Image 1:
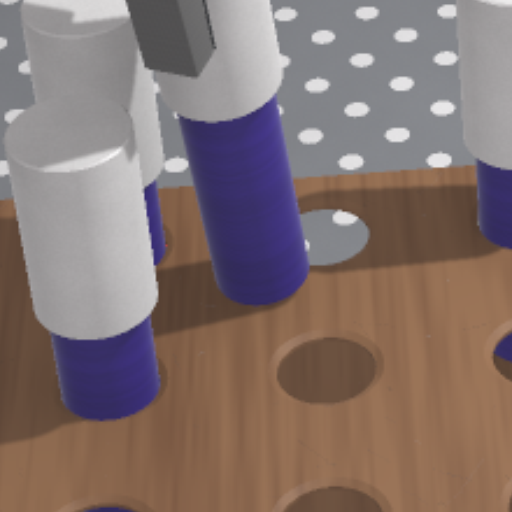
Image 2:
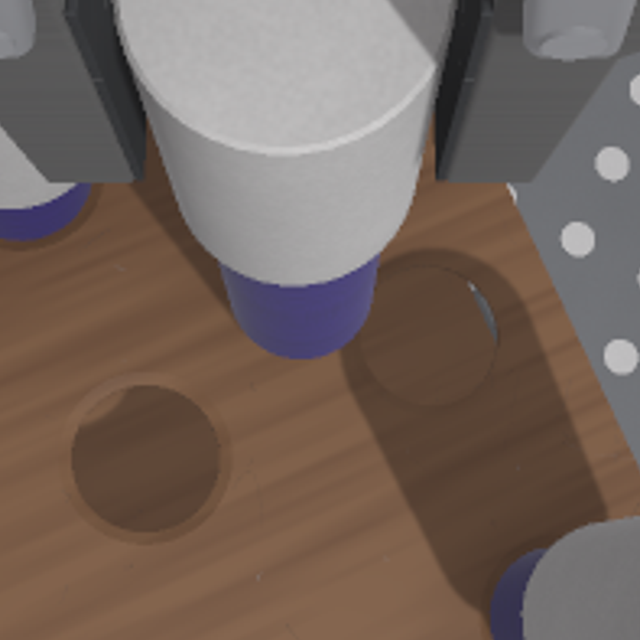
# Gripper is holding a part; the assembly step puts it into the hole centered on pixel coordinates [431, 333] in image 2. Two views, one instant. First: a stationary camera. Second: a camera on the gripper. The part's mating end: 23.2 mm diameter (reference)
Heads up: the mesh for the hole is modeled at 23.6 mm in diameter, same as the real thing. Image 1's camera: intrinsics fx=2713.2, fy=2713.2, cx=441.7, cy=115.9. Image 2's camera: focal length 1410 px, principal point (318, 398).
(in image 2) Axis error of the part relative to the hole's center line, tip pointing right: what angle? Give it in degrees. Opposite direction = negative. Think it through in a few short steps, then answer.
Tip at (301, 291)
50 mm back along its center line: (296, 205)
If it were straight, that would be at (352, 205)
The difference has a component of 54.9 px left
At about 7.74 px/mm, that's 54.9 / 7.74 = 7.1 mm
Its rear end leans asin(7.1 / 50) = 8° that way, so its tip points right
Final answer: 8
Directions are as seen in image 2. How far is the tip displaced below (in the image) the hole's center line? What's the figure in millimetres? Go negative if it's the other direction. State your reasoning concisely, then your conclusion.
Tip at (301, 291), hole at (431, 333)
Gap along the axis ≈ 1.5 mm
Pushed straight in, it lands at (300, 293)
Its miss has a component of 36.5 px up in the image
Scale that way ≈ 5.99 px/mm
Offset = 36.5 / 5.99 = 6.1 mm
Final answer: -6.1
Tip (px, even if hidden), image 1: (263, 275)
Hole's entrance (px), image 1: (322, 232)
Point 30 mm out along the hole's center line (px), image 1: (312, 136)
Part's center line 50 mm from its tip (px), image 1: (232, 130)
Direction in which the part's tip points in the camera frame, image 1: [0.10, 0.72, 0.69]
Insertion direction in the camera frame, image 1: [0.05, 0.80, 0.59]
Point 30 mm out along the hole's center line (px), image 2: (476, 294)
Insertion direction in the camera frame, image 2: [-0.14, 0.14, 0.98]
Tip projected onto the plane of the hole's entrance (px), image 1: (264, 280)
